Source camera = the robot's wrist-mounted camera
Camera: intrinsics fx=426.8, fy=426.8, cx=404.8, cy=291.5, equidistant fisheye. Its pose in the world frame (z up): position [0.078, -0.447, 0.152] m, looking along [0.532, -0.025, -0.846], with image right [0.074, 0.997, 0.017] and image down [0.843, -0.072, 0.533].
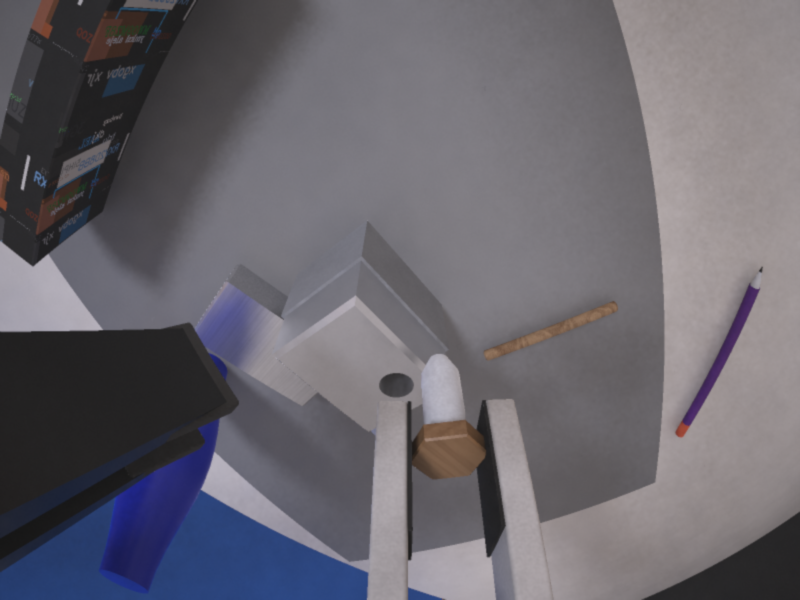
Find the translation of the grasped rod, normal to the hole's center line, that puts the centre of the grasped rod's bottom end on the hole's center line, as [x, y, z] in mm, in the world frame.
[11.6, -14.1, 0.0]
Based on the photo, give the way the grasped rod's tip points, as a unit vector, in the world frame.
[0.02, 0.01, -1.00]
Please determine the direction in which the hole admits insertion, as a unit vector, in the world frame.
[0.00, 0.00, -1.00]
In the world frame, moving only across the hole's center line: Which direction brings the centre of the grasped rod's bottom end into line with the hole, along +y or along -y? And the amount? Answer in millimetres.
14 mm -y
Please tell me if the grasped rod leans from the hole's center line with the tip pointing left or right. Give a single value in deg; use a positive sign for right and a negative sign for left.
0
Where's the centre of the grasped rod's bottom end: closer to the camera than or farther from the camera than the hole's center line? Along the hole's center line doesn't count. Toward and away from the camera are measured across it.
Closer
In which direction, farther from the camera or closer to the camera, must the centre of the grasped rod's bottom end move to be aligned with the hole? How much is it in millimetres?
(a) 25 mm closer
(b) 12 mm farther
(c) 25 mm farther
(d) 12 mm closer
b
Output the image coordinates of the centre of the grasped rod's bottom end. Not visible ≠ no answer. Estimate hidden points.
[438, 361]
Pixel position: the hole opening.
[396, 385]
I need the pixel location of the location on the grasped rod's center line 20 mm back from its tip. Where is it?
[443, 408]
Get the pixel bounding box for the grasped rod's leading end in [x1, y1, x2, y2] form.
[428, 353, 448, 368]
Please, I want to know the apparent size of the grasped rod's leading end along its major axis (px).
20
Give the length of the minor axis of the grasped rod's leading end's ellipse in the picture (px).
15
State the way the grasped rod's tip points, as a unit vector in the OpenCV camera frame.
[-0.01, -0.51, 0.86]
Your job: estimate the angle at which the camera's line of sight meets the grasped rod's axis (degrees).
40
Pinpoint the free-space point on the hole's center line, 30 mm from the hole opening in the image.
[396, 458]
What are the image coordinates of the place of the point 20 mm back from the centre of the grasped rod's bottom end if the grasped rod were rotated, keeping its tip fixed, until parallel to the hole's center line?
[444, 409]
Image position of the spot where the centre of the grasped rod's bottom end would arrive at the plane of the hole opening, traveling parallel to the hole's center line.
[438, 356]
